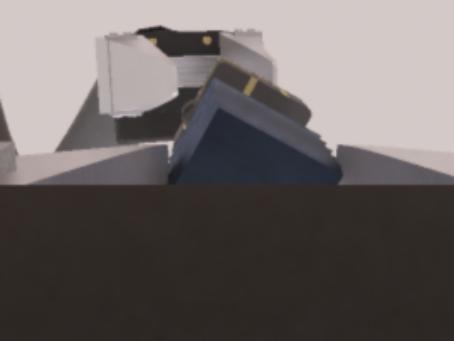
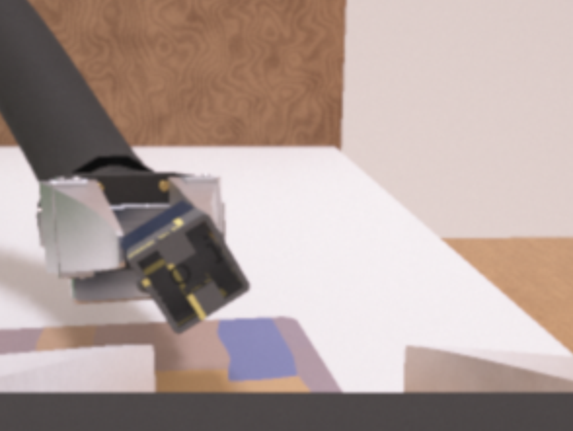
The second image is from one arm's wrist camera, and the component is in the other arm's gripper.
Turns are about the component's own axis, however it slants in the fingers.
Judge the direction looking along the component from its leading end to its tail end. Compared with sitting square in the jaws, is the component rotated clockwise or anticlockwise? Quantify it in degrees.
anticlockwise, 29.2°
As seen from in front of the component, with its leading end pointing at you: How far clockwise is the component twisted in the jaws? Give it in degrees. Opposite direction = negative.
-29.2
